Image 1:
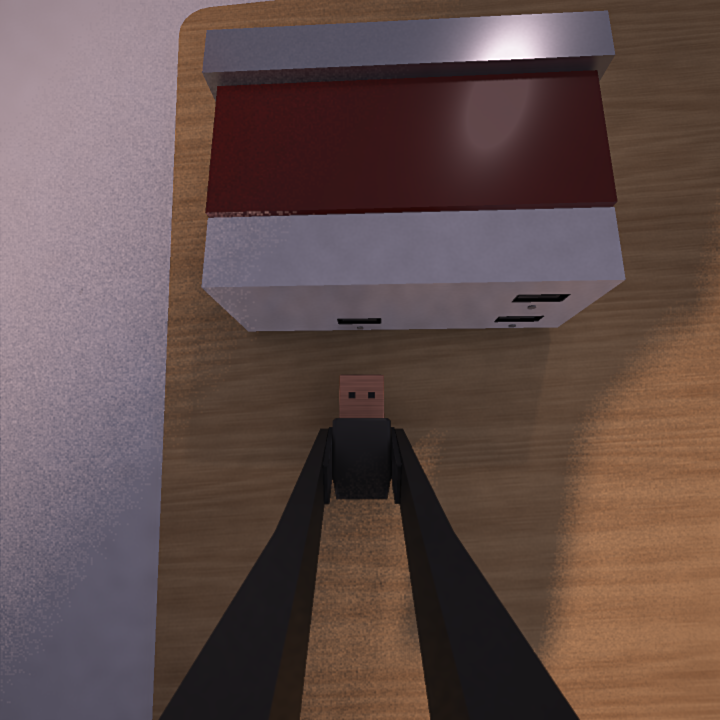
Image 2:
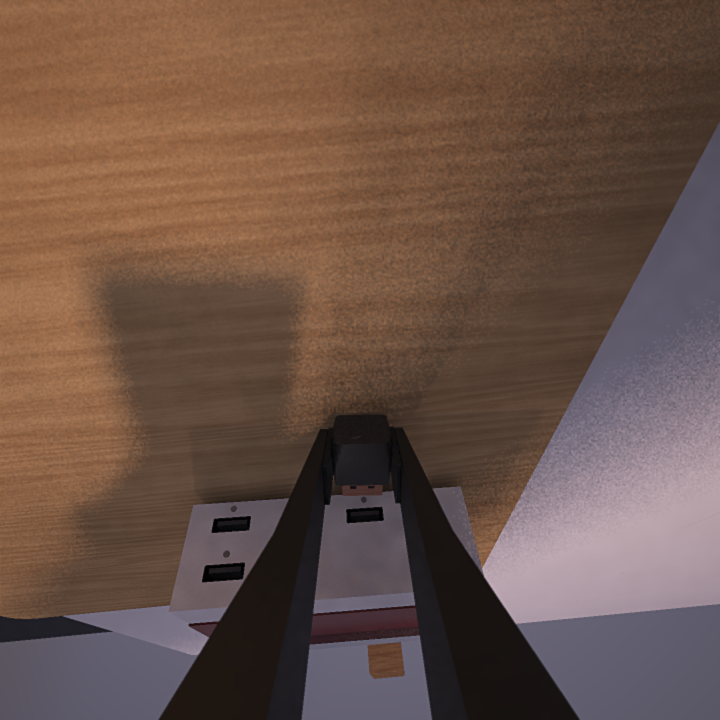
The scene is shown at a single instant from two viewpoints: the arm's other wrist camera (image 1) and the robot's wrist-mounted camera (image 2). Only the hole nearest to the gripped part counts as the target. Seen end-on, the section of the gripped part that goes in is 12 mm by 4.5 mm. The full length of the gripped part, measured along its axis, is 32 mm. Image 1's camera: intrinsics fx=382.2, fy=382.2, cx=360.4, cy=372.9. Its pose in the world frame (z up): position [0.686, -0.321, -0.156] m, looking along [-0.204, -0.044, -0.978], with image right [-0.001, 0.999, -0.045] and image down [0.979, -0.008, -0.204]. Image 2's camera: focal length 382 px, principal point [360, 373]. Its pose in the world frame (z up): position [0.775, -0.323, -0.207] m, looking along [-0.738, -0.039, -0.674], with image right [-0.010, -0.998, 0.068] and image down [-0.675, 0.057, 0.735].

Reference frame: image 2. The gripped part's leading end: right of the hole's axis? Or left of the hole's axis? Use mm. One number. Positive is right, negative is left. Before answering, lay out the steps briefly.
Tip at [362, 489], hole at [364, 514]
Gap along the axis ≈ 15.3 mm
Pushed straight in, it lands at [362, 509]
Its miss has a component of 2.1 px left
Scale that way ≈ 2.99 px/mm
Offset = 2.1 / 2.99 = 0.7 mm
=> -0.7
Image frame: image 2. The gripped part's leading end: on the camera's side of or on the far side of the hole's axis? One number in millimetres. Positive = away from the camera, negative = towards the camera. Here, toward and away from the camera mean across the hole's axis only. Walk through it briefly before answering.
Image 2: tip at [362, 489], hole at [364, 514]
Image 1: tip at [361, 376], hole at [359, 321]
Let g be the gap along the axis, d the offset away from image 2's camera, and s the offset to the right in image 2
s ≈ -0.7 mm
In image 2 it looks 7.4 mm out along the axis: 0.38 g + 0.93 d + 0.01 s = 7.4
In image 1 it looks 15.1 mm out along the axis: 0.94 g + 0.33 d = 15.1
Solving: g = 15.5 mm, d = 1.6 mm
=> 1.6
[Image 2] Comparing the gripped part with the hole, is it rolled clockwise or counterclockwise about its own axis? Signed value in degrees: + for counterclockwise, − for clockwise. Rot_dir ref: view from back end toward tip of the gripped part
-3
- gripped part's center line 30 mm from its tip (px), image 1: [361, 488]
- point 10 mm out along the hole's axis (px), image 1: [359, 355]
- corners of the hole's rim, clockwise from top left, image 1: [336, 318], [381, 318], [381, 323], [338, 324]
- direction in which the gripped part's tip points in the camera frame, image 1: [0.00, -0.98, 0.20]
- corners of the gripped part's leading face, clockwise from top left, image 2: [342, 482], [381, 481], [382, 495], [342, 496]
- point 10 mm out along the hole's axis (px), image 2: [364, 502]
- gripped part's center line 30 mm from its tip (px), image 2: [361, 434]
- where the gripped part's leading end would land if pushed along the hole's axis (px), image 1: [361, 323]
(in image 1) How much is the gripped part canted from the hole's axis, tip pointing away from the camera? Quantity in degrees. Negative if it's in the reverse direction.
0
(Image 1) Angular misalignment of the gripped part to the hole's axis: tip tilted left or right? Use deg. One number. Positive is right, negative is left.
0
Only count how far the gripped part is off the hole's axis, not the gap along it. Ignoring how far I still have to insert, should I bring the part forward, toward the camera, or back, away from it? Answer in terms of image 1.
I should bring it forward.
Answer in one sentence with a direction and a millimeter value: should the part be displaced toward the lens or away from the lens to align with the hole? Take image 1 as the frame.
It should be displaced 1.8 mm toward the lens.
